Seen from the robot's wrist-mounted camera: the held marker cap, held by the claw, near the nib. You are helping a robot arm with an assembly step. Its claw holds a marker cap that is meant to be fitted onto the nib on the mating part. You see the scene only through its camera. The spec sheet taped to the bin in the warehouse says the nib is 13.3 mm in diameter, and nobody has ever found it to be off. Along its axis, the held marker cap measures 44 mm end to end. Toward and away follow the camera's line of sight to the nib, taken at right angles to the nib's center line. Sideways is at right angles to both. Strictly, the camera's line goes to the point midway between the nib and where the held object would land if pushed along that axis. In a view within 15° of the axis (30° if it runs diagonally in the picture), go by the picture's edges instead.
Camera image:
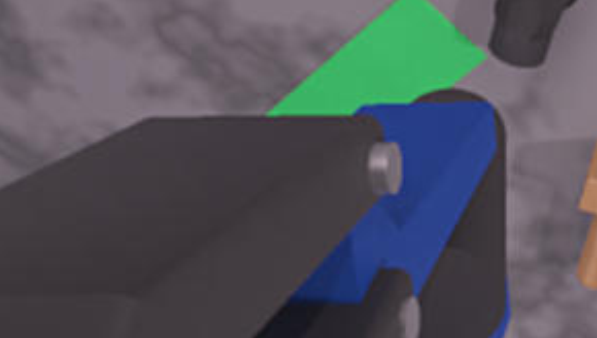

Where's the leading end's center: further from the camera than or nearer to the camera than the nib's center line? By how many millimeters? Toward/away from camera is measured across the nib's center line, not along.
2.1 mm further

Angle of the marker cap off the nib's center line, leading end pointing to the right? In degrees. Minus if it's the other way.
-8

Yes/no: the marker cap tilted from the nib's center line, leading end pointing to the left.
yes

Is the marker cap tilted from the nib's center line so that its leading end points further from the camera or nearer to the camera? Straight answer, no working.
further
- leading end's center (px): (451, 135)
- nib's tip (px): (516, 39)
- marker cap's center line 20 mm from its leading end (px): (445, 203)
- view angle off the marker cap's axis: 28 deg

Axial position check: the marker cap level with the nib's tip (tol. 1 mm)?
no
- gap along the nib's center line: 30.4 mm
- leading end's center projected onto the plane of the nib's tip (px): (492, 40)
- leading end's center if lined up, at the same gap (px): (478, 134)
